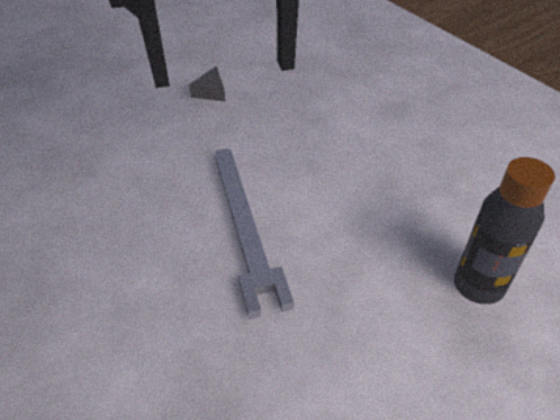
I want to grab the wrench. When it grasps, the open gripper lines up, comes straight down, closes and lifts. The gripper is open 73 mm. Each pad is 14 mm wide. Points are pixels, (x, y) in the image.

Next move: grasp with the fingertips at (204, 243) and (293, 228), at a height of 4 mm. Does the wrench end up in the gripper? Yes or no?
Yes
